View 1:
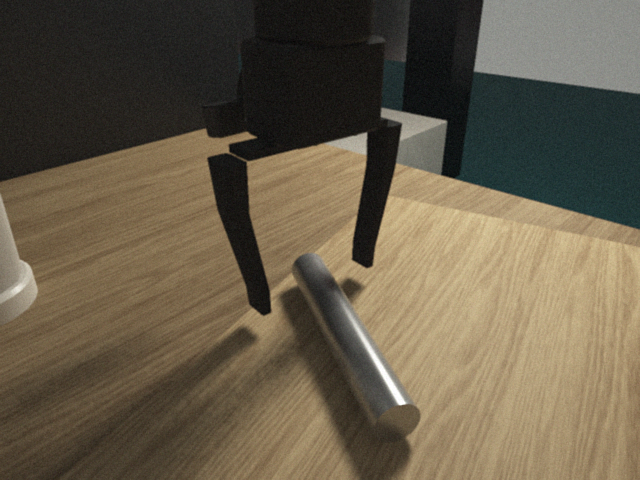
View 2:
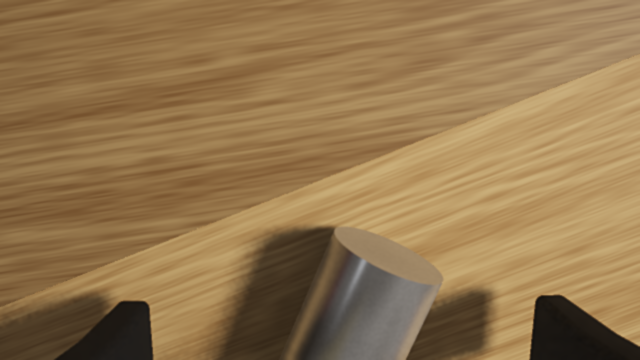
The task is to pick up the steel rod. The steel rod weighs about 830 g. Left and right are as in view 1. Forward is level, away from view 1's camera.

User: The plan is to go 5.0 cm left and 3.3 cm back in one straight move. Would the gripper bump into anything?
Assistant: Yes
